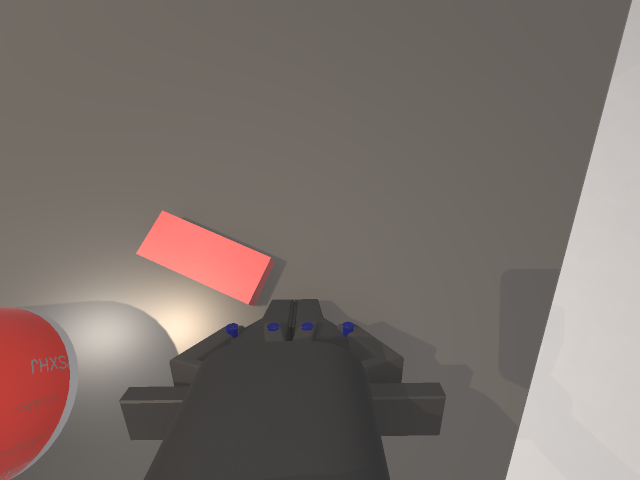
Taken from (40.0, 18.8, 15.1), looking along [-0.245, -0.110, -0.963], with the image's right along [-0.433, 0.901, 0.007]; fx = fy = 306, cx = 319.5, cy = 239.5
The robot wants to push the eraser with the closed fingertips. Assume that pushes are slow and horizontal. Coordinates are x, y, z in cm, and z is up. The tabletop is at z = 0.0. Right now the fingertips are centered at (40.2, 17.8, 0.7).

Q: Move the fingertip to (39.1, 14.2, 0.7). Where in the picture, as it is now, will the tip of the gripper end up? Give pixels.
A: (238, 262)

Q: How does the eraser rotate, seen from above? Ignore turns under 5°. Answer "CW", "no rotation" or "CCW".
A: CCW
